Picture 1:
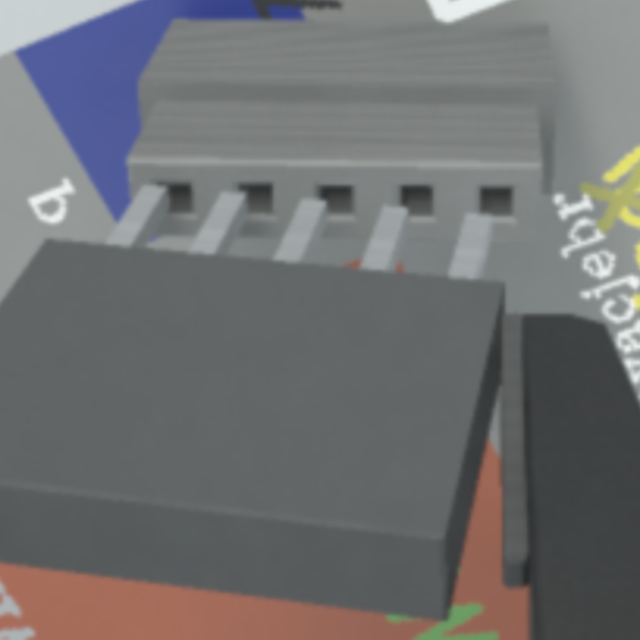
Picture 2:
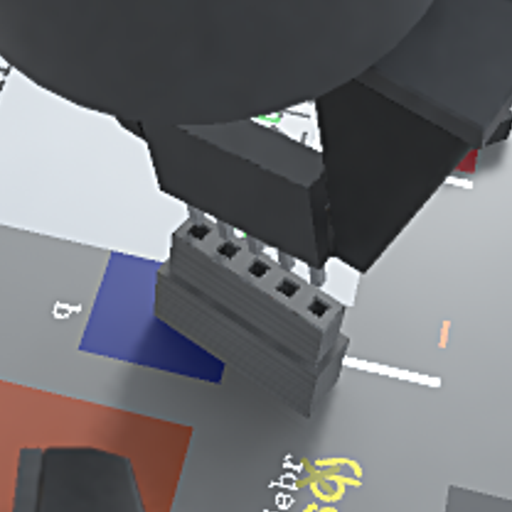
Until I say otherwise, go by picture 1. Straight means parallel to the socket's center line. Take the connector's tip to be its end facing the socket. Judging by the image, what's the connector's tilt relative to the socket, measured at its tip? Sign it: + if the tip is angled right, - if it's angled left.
7°

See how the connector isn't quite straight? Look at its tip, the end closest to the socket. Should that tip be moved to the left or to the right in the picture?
Left

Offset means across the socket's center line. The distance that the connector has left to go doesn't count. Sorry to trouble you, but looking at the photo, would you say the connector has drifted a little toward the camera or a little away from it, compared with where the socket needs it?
toward

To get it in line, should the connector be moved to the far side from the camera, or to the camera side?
To the far side from the camera, 0.9 mm.

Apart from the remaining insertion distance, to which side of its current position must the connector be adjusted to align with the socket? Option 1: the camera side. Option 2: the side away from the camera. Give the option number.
2

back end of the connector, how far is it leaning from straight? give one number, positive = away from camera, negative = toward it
+9°

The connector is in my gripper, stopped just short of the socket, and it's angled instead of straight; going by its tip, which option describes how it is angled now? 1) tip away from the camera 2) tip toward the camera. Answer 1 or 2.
2

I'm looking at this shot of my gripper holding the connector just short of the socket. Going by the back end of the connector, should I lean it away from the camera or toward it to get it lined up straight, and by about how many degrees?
Toward the camera, 9°

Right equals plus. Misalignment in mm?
-1.8 mm
